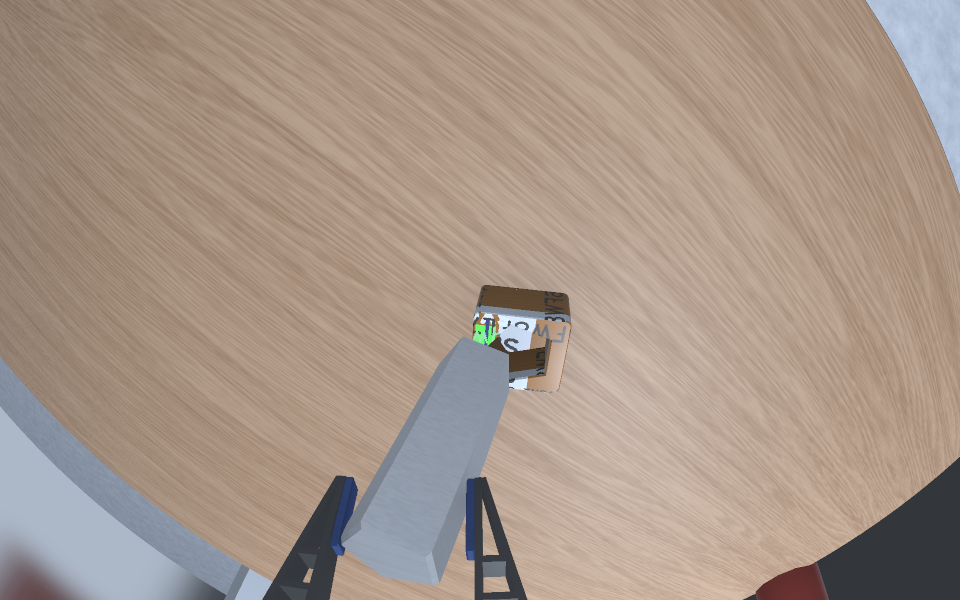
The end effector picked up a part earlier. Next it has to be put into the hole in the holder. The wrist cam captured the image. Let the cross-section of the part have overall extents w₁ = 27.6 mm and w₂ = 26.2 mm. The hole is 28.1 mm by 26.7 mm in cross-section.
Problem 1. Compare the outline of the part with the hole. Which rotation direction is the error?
Counterclockwise
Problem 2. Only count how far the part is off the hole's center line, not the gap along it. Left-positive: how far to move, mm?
-15 mm
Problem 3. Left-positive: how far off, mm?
15 mm
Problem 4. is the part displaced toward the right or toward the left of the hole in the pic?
toward the left
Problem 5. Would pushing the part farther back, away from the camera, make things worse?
No
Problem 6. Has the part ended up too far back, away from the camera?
No
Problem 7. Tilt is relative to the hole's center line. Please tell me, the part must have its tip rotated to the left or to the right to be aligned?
To the left.
